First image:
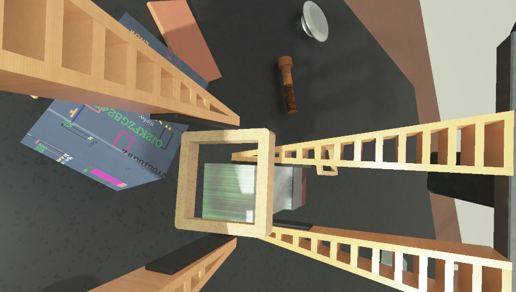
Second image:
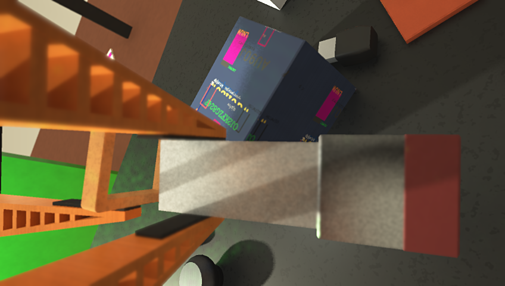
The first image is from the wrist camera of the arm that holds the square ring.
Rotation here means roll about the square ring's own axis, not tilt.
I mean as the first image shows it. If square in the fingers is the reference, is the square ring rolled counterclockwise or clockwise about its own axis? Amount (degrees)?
2° counterclockwise
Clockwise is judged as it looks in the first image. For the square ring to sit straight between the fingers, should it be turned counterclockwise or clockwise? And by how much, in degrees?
2° clockwise
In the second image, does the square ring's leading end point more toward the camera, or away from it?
toward
